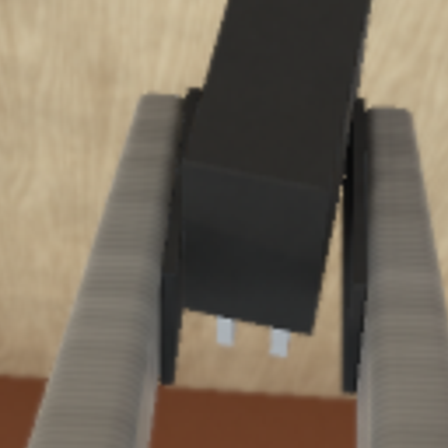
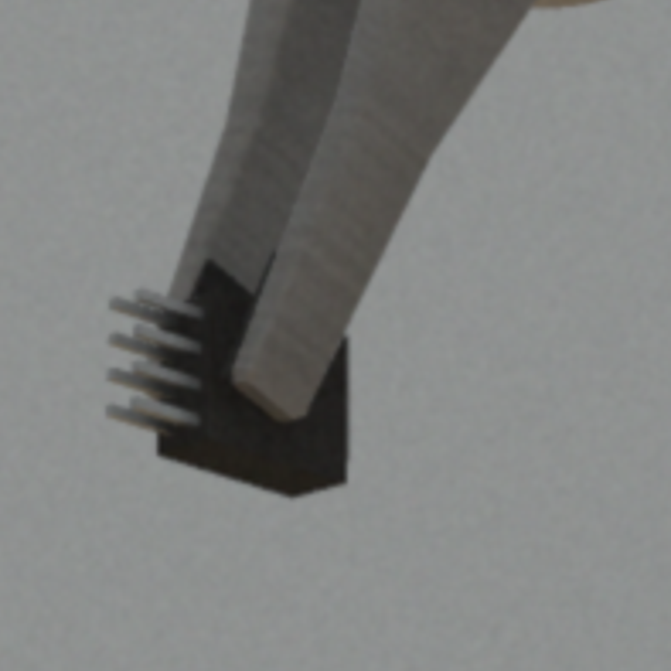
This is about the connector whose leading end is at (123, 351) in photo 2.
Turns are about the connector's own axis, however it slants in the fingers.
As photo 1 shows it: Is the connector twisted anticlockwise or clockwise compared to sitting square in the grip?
Clockwise
